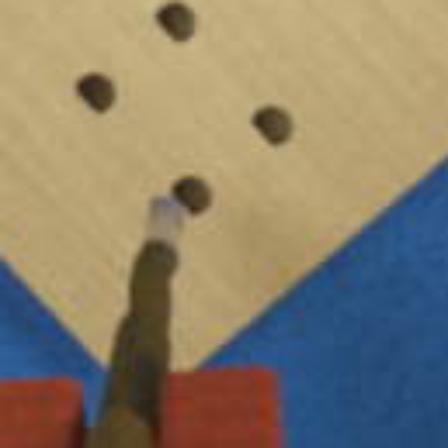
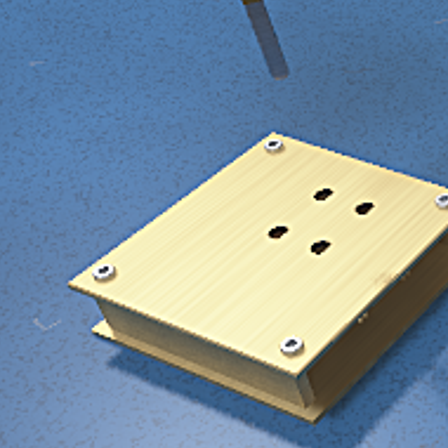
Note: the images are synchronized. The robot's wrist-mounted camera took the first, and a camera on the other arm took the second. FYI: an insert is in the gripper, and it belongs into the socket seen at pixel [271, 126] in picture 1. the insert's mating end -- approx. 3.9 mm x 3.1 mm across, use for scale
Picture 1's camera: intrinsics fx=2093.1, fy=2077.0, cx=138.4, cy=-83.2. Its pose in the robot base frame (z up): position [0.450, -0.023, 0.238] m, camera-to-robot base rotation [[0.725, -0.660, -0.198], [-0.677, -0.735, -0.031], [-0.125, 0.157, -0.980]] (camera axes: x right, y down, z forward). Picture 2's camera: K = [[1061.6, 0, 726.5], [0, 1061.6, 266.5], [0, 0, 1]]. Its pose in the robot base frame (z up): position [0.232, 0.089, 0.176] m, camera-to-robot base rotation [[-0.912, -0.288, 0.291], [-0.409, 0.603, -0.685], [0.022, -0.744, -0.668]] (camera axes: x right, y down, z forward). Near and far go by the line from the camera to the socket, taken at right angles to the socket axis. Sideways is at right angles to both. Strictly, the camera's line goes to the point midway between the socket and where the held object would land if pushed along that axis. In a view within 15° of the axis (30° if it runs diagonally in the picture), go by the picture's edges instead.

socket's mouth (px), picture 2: (324, 194)
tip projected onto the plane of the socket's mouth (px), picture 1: (202, 113)
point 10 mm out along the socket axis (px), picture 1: (265, 150)
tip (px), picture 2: (281, 77)
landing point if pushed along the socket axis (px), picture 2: (322, 214)
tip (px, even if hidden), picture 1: (163, 213)
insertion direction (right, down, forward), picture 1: [0.13, -0.16, 0.98]
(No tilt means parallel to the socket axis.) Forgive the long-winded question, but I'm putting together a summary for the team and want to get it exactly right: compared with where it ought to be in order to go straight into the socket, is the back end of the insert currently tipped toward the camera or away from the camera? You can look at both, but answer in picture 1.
Toward
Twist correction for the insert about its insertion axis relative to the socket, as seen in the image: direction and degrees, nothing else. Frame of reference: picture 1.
counterclockwise 39°
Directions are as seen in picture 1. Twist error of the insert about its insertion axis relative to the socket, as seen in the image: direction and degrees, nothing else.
clockwise 39°
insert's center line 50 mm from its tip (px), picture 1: (136, 384)
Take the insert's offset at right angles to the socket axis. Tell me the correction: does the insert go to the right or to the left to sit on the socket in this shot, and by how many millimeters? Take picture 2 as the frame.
To the right, 1.6 millimeters
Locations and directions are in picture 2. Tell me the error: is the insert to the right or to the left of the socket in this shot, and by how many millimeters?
To the left, 1.6 millimeters
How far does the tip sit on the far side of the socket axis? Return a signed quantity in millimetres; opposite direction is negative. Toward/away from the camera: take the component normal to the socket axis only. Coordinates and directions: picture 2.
-7.5
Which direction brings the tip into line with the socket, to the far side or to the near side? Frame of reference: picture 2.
far side
